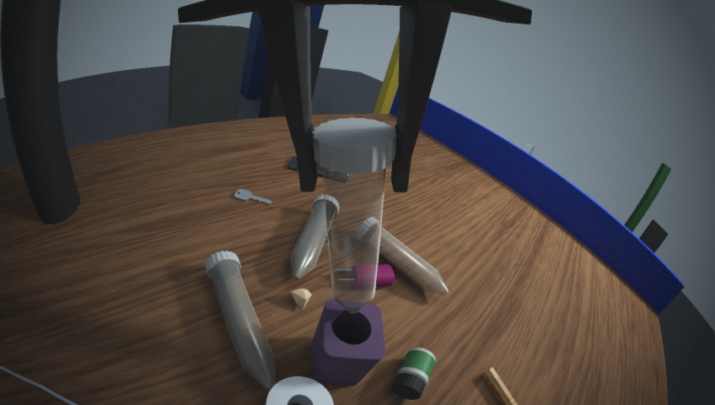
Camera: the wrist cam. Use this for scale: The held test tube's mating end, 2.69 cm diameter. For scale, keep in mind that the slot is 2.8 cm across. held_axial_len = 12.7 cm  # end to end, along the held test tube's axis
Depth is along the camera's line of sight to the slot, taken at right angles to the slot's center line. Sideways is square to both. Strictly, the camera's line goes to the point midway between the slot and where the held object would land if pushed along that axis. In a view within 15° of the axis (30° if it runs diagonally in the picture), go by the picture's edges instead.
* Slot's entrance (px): x=351, y=326
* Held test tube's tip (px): x=353, y=310
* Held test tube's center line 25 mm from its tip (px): x=353, y=289
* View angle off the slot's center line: 32°
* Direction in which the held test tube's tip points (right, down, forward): [0.00, 0.82, 0.58]
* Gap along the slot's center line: 5 mm
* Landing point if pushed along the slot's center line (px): x=351, y=313
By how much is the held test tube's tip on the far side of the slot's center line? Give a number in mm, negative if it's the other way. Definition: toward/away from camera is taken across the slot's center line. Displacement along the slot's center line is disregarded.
10
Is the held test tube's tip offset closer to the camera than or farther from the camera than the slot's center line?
Farther
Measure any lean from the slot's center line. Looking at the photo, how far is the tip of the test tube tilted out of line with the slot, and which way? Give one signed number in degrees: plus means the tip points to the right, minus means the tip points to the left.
13°
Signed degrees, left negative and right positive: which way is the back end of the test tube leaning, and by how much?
-13°
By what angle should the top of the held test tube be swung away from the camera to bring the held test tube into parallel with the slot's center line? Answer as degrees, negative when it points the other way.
7
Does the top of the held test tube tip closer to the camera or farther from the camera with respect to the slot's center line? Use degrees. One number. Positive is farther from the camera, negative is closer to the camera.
-7
